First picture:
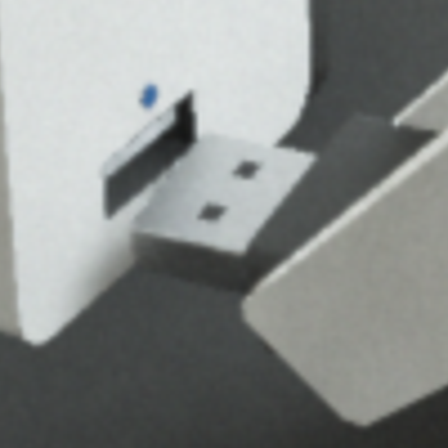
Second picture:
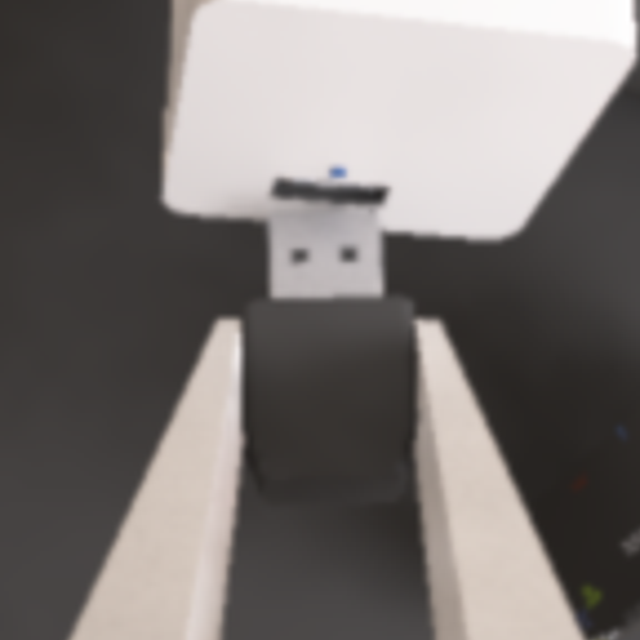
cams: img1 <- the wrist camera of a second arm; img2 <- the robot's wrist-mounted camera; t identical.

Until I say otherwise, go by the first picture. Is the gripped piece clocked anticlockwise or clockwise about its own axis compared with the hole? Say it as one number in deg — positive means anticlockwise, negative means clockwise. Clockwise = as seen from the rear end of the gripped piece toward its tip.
10
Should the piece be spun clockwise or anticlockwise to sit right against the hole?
clockwise
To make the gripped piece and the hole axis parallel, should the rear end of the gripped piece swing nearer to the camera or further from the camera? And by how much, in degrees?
Further, 2°
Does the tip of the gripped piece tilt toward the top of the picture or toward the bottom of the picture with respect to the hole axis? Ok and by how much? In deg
Down, 5°
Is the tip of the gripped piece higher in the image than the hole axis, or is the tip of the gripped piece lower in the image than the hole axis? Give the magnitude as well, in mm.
Lower, 3 mm
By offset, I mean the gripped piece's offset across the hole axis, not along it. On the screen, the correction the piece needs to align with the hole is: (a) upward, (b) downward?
(a) upward
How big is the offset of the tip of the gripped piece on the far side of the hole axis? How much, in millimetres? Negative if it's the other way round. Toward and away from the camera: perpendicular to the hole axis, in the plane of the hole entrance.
2
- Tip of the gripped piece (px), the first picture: (171, 199)
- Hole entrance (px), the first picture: (149, 154)
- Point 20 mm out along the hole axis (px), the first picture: (377, 228)
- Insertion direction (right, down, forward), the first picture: [-0.89, -0.32, 0.33]
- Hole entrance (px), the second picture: (329, 191)
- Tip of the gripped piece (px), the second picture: (324, 220)
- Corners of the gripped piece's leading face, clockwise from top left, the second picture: (269, 210), (378, 208), (377, 229), (270, 231)
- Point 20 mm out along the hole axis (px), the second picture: (328, 363)
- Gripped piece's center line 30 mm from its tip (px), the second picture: (330, 473)
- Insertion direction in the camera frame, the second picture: [0.01, -0.94, 0.35]
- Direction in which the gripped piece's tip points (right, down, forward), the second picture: [-0.03, -0.91, 0.42]
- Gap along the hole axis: 2 mm
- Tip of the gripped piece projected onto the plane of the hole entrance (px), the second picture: (324, 205)
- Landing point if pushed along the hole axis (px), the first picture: (151, 192)
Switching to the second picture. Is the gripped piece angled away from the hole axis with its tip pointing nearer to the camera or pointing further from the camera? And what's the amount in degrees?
Further, 5°
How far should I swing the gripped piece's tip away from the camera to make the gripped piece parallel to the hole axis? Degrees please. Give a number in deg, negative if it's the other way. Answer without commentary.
-5
